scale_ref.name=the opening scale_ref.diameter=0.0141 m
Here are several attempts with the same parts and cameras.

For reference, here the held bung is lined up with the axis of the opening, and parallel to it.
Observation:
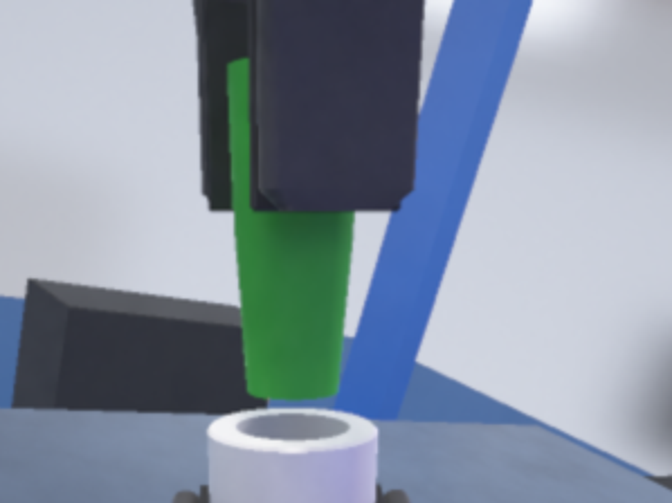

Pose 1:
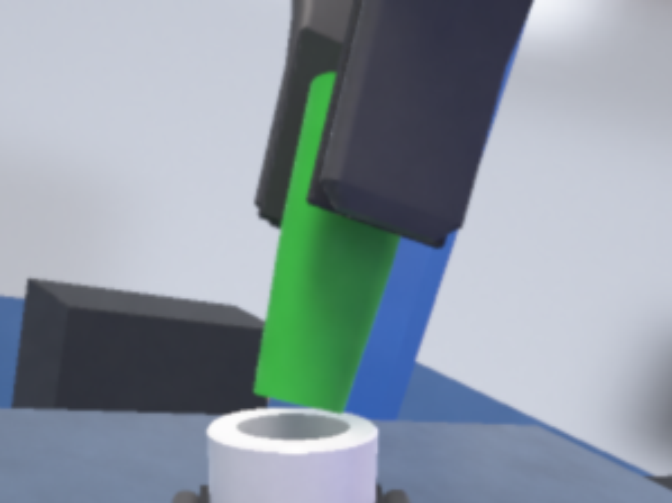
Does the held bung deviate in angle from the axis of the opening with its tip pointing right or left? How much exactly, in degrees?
left, 14°
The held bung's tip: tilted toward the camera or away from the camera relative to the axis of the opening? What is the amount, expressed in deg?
toward, 11°
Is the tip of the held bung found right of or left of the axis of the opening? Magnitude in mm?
right, 0.7 mm
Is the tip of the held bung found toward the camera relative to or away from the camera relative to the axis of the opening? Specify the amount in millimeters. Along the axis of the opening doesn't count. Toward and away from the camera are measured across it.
toward, 1.9 mm
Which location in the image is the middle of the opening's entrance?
[292, 426]
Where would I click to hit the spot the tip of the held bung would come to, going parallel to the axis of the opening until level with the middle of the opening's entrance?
[298, 430]

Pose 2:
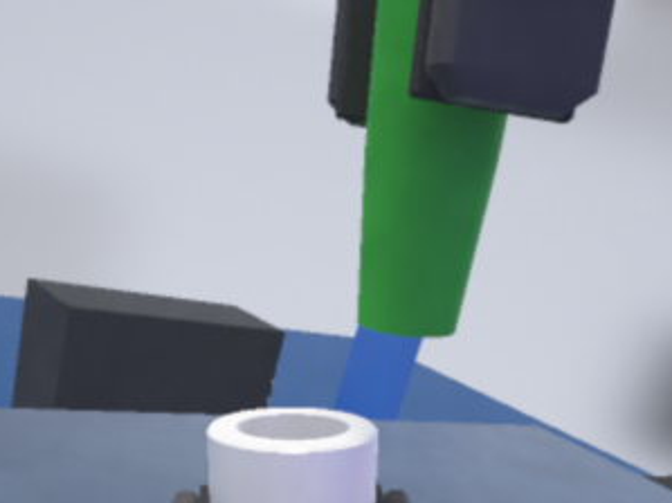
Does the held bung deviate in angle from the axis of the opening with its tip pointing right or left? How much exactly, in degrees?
left, 5°
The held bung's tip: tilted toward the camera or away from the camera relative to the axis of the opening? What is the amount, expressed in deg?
away, 5°
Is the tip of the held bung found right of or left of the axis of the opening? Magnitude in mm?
right, 12.7 mm
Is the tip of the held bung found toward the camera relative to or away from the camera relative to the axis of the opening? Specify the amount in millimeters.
toward, 5.0 mm
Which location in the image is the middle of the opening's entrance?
[292, 426]
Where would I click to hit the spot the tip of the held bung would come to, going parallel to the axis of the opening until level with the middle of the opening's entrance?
[399, 438]

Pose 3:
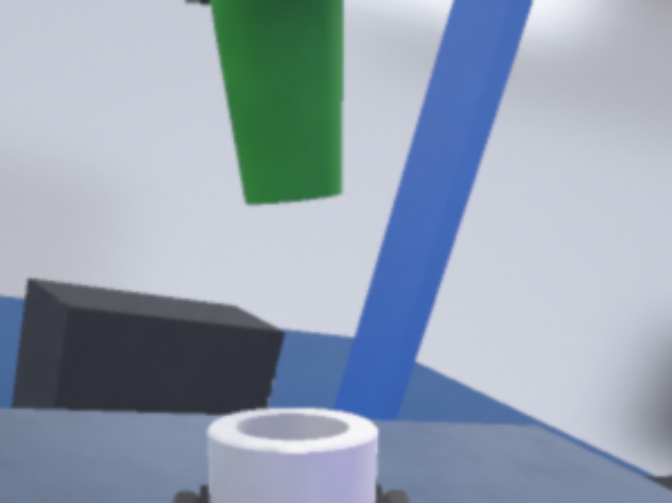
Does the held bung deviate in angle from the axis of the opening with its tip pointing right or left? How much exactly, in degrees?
right, 5°
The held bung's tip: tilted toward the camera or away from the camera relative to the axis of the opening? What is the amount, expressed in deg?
away, 5°
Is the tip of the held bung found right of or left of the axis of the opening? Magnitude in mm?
left, 0.1 mm
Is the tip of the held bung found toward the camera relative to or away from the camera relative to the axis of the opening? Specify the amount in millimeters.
away, 0.2 mm
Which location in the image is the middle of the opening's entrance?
[292, 426]
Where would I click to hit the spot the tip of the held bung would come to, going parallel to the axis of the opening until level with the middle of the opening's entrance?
[291, 425]

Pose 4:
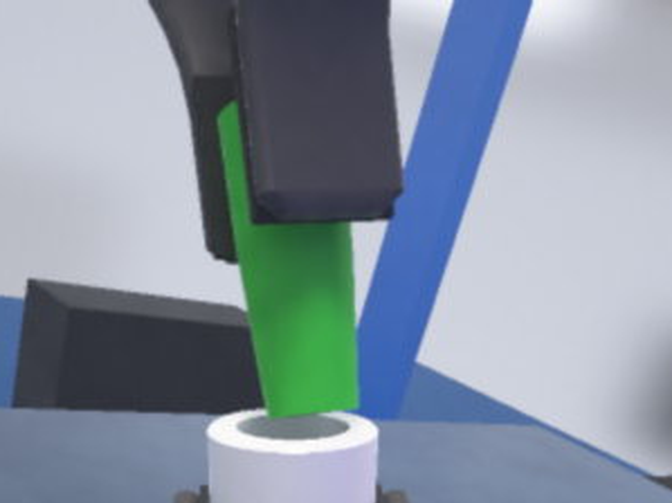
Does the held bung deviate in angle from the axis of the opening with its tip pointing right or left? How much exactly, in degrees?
right, 7°
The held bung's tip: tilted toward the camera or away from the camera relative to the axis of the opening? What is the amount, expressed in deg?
toward, 14°
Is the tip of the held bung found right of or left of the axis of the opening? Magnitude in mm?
right, 2.5 mm
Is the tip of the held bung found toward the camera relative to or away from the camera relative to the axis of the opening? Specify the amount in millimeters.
toward, 1.6 mm
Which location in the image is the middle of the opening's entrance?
[292, 426]
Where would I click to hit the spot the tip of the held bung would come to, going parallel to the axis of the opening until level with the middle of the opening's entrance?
[313, 429]

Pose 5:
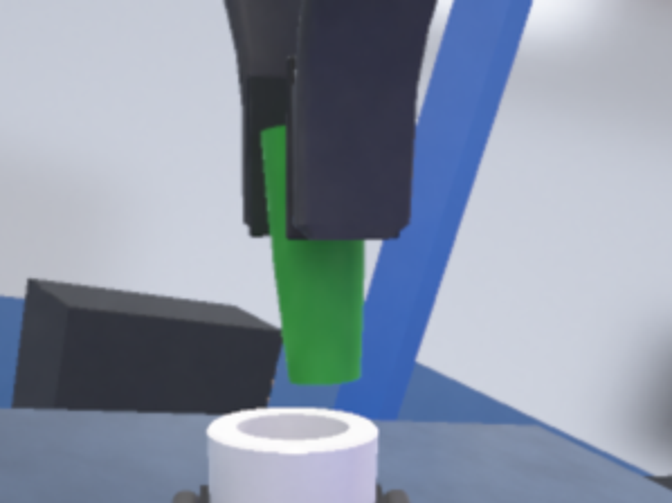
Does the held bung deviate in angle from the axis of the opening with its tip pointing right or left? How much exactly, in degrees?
right, 4°
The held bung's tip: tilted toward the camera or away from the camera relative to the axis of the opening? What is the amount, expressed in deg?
toward, 1°
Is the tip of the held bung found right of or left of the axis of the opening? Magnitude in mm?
right, 4.2 mm
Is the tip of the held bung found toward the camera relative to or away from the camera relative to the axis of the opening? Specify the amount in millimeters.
away, 26.6 mm
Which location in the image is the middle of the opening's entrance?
[292, 426]
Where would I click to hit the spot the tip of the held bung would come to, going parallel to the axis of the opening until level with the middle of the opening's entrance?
[324, 384]

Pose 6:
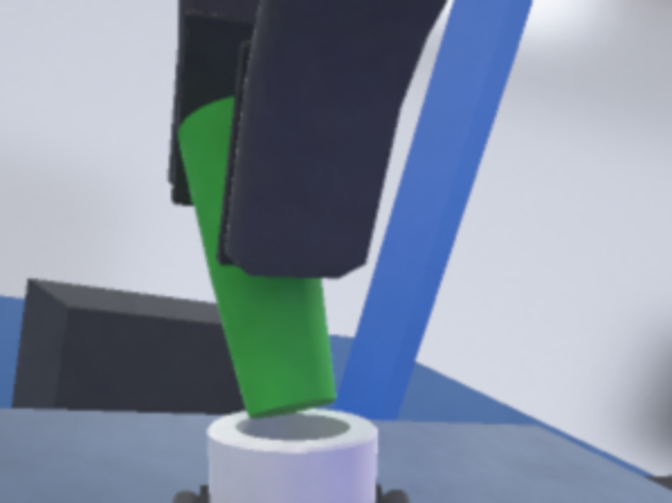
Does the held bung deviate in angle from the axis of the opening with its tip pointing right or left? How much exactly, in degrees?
right, 12°
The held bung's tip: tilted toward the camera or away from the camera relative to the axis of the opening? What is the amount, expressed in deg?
toward, 19°
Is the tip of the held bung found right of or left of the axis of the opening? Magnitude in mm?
left, 0.1 mm
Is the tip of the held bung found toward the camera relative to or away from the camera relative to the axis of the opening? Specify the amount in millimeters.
toward, 0.1 mm
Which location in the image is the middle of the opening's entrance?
[292, 426]
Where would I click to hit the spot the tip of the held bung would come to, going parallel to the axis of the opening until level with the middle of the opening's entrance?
[292, 426]

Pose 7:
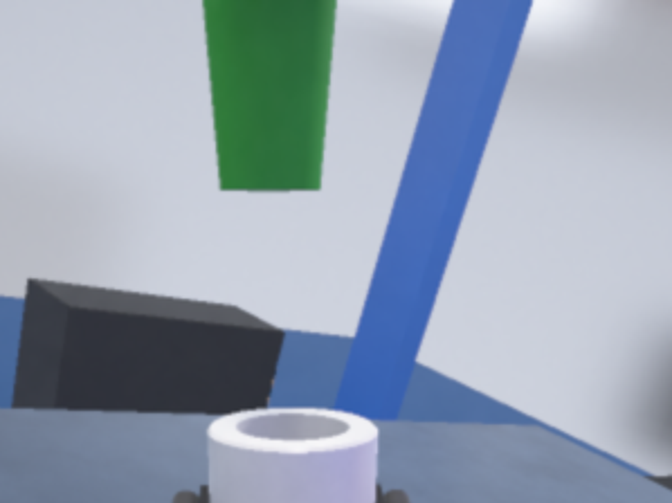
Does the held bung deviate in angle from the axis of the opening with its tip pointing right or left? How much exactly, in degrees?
0°
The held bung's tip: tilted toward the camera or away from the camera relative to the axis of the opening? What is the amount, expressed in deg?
0°
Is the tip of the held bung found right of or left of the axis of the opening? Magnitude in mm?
left, 2.6 mm
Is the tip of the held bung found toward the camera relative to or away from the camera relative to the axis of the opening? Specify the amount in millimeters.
toward, 2.7 mm
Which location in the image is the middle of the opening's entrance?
[292, 426]
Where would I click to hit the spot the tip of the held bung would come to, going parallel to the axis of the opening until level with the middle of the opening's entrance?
[270, 431]
